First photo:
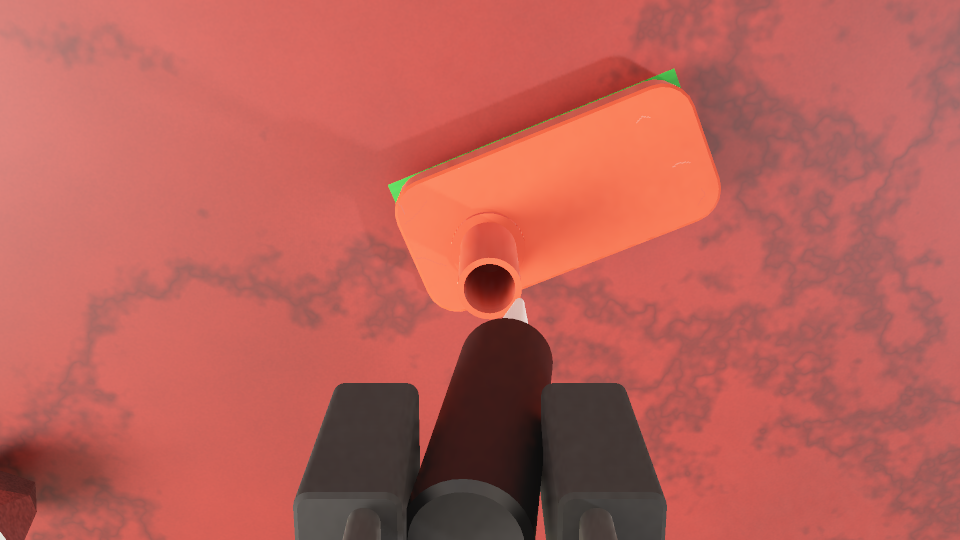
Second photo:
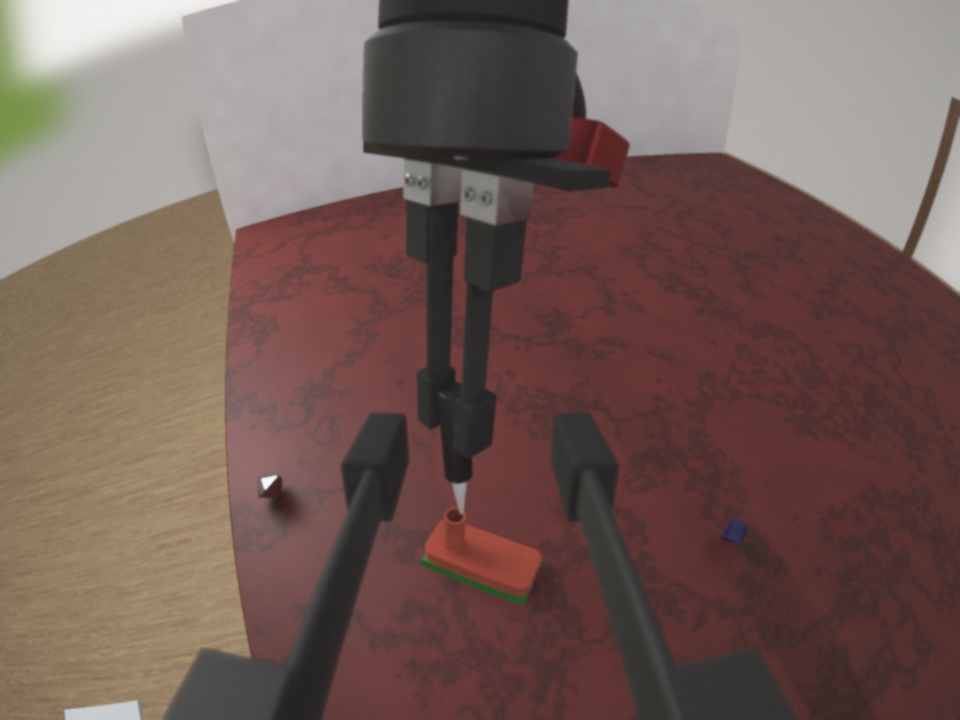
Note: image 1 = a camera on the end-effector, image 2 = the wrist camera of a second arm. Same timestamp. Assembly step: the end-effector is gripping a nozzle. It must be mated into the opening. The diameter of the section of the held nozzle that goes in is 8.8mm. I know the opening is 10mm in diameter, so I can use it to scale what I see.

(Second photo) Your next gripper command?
Tilt the nozzle's tail end 5 degrees right and 4 degrees closer to the camera, pivoting on its tip. Shift the nozzle 3.6 mm left and 4.1 mm farther from the camera. Then slide it straight in.
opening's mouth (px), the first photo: (489, 288)
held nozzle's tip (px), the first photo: (519, 302)
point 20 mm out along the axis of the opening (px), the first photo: (490, 323)
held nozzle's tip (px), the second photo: (461, 512)
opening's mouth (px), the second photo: (455, 515)
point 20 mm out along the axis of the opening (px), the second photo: (455, 492)
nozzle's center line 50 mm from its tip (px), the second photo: (456, 442)
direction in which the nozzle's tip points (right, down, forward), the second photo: [0.03, 0.89, 0.46]
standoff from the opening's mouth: 7.7 mm
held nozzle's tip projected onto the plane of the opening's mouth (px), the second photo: (461, 521)
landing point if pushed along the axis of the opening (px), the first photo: (517, 290)
